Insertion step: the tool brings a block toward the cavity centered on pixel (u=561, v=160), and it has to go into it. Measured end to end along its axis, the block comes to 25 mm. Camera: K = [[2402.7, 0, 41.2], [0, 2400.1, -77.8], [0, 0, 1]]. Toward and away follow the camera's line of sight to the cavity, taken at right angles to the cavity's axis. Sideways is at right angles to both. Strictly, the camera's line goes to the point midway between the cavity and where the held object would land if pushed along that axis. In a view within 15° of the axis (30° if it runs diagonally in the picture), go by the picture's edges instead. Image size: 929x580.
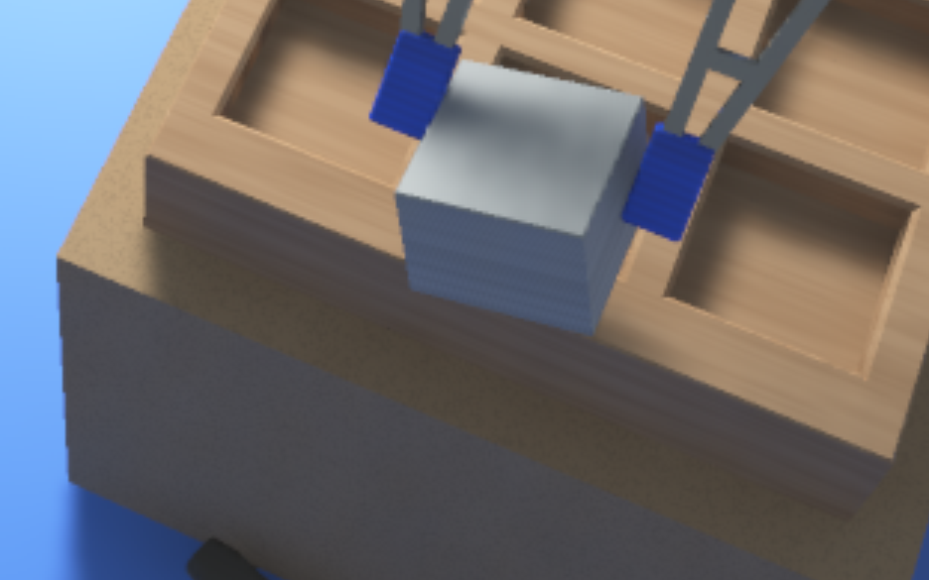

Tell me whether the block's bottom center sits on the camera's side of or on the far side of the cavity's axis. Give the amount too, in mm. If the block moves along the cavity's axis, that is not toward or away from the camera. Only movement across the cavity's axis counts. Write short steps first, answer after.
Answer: Bottom at (531, 243), cavity at (561, 160)
Gap along the axis ≈ 12.6 mm
Pushed straight in, it lands at (520, 275)
Its miss has a component of 121.9 px towards the camera
Scale that way ≈ 5.11 px/mm
Offset = 121.9 / 5.11 = 23.9 mm
Answer: 23.9 mm to the camera's side

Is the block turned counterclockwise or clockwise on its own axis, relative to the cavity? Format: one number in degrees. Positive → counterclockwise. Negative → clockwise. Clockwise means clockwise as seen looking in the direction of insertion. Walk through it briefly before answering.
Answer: Across its bottom, its midline runs from (443, 222) to (622, 265)
Matched to the cavity, that would run from (443, 222) to (622, 265)
So it's rolled about 0°
Answer: 0

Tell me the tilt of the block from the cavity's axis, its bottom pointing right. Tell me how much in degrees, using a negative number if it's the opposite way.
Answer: 15

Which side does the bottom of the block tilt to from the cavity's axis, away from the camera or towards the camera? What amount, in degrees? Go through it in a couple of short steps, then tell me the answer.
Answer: Bottom at (531, 243)
20 mm back along its center line: (522, 163)
If it were straight, that would be at (549, 189)
The difference has a component of 18.9 px away from the camera
At about 5.48 px/mm, that's 18.9 / 5.48 = 3.4 mm
Its rear end leans asin(3.4 / 20) = 10° that way, so its bottom points towards the camera
Answer: 10° towards

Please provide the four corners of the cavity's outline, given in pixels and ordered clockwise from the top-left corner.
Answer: (504, 52), (680, 119), (621, 274), (439, 201)

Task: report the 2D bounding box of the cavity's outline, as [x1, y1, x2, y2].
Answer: [439, 52, 680, 274]

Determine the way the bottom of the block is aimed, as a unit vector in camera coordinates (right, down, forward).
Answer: [0.21, 0.73, 0.65]
